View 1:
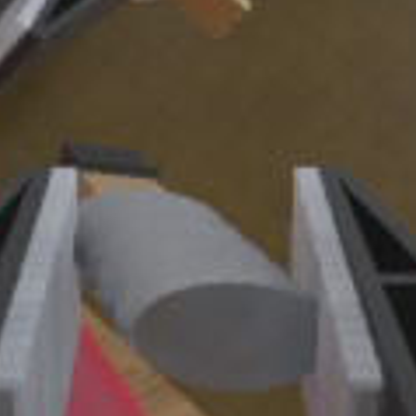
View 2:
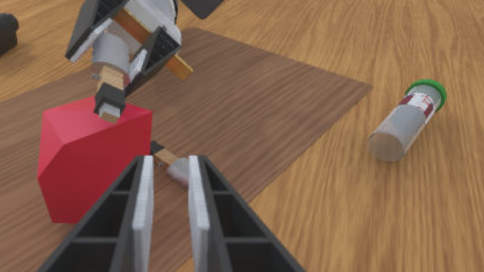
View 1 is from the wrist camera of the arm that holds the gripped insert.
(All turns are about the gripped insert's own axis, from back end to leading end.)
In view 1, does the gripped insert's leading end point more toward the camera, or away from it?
Away

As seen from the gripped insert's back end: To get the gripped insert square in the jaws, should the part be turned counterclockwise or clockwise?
Counterclockwise
